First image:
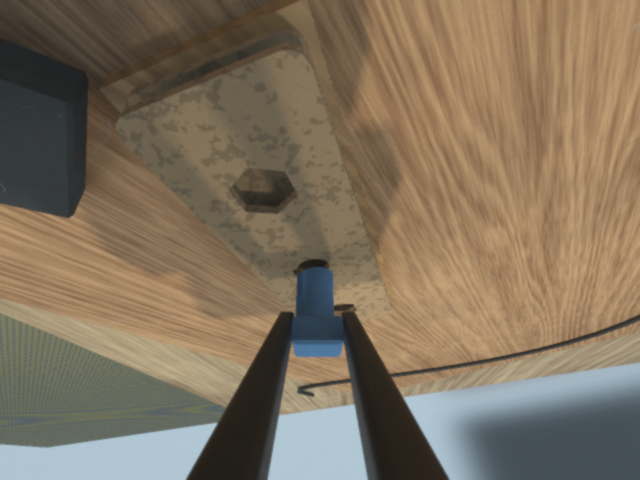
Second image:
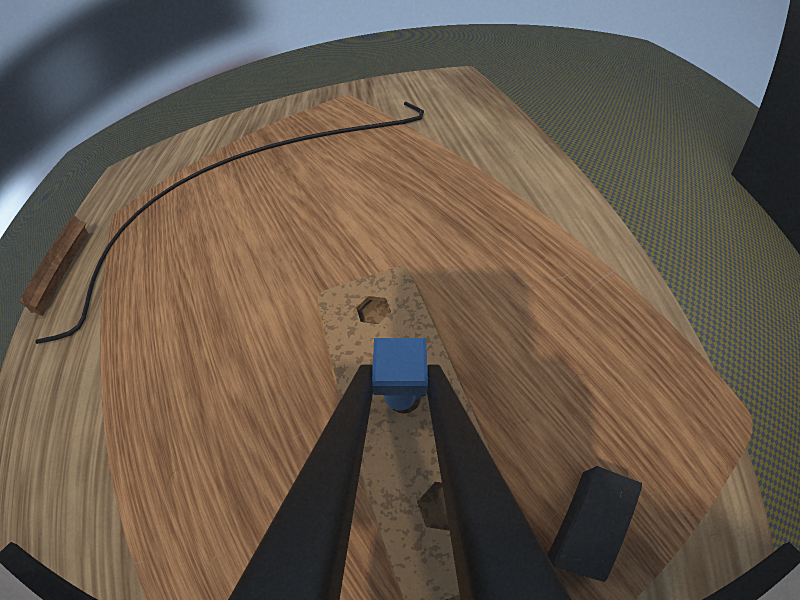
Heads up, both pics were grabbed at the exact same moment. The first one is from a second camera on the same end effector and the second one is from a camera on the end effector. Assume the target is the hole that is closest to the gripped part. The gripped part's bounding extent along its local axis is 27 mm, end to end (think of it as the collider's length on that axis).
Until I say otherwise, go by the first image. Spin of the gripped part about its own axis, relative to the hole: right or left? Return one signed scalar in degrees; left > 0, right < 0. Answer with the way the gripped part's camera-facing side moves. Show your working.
Across its tip, its midline runs from (299, 274) to (335, 274)
Matched to the hole, that would run from (300, 277) to (334, 272)
So it's rolled about 18° right
Final answer: -18

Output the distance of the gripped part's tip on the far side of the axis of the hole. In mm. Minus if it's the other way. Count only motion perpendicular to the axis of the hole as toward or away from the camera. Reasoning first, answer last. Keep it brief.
The first image: tip at (317, 274), hole at (313, 267)
The second image: tip at (399, 395), hole at (404, 397)
Let g be the gap along the axis, d the offset away from the first image's camera, and s the offset to the right in the first image
s ≈ 1.2 mm
In the first image it looks 2.6 mm out along the axis: 0.85 g + 0.53 d = 2.6
In the second image it looks 1.1 mm out along the axis: 0.35 g + 0.92 d + 0.18 s = 1.1
Solving: g = 3.2 mm, d = -0.3 mm
Final answer: -0.3

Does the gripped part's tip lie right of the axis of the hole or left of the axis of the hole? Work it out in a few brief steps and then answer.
Tip at (317, 274), hole at (313, 267)
Gap along the axis ≈ 3.3 mm
Pushed straight in, it lands at (316, 267)
Its miss has a component of 3.4 px right
Scale that way ≈ 2.74 px/mm
Offset = 3.4 / 2.74 = 1.2 mm
Final answer: right

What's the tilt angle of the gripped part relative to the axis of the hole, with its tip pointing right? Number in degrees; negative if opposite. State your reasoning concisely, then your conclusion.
Tip at (317, 274)
20 mm back along its center line: (317, 328)
If it were straight, that would be at (324, 327)
The difference has a component of 6.6 px left
At about 3.09 px/mm, that's 6.6 / 3.09 = 2.1 mm
Its back end leans asin(2.1 / 20) = 6° that way, so its tip points right
Final answer: 6
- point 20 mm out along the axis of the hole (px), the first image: (319, 319)
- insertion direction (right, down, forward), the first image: [-0.11, -0.81, 0.57]
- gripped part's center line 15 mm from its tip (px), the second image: (399, 377)
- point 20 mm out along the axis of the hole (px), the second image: (398, 375)
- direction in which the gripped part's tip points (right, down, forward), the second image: [0.00, 0.61, 0.79]
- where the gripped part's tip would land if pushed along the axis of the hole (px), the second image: (400, 398)
